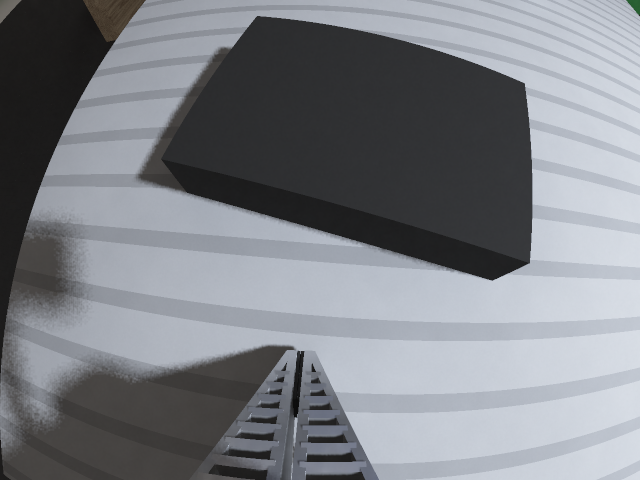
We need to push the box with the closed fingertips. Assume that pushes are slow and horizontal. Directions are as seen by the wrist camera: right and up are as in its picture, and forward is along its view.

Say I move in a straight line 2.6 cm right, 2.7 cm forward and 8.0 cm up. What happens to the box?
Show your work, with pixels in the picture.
The push goes from (301, 360) to (357, 175).
In the picture, it goes mostly up.
The center of mass is at (367, 124). Projected to the push's height, it's at (365, 136).
The push's line passes through the center of mass.
Pushing up, through the center of mass, slides it with almost no turn.
Answer: It slides along with almost no turn.
